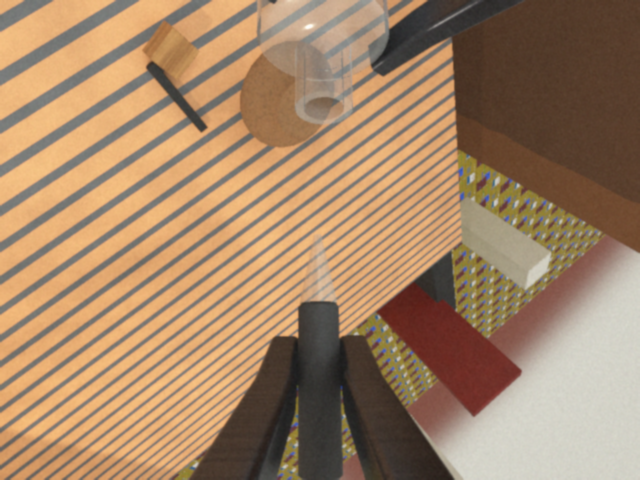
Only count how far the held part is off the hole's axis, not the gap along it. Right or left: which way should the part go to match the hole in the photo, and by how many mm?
Right, 3 mm
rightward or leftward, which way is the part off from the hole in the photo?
leftward
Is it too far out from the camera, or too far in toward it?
Too far out from the camera, 3 mm.
